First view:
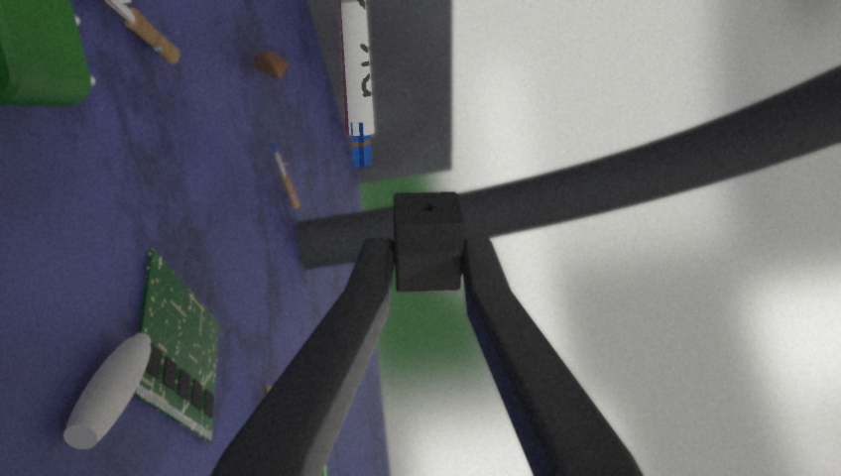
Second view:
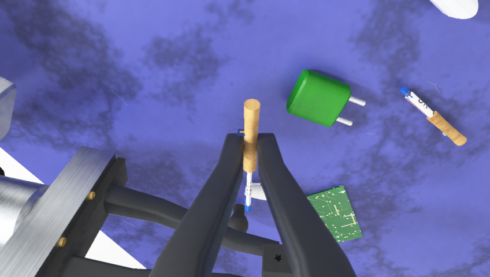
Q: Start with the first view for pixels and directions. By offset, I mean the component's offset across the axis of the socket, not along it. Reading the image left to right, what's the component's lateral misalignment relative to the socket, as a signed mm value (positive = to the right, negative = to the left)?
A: -16.3 mm
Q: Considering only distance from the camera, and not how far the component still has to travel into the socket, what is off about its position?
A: It is too close to the camera
